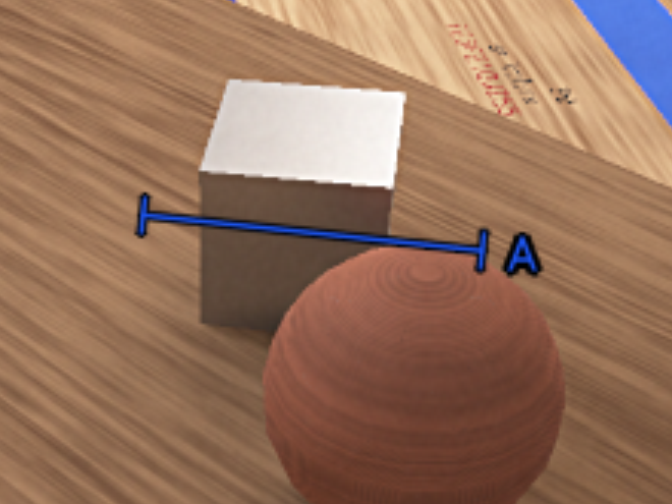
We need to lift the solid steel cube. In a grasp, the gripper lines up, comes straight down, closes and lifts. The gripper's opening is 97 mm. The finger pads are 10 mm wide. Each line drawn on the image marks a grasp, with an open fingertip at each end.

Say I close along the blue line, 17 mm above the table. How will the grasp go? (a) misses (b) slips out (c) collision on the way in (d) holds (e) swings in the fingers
d
